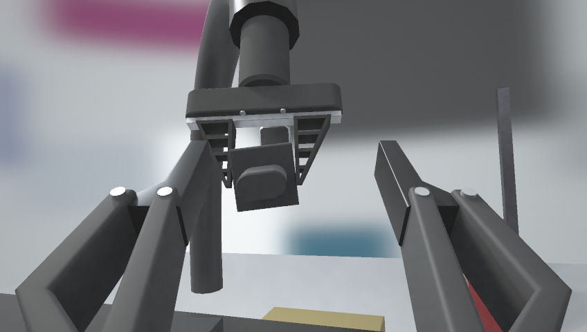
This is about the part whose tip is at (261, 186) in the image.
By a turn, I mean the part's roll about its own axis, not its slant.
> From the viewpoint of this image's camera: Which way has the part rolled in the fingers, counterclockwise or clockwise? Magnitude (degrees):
4° counterclockwise
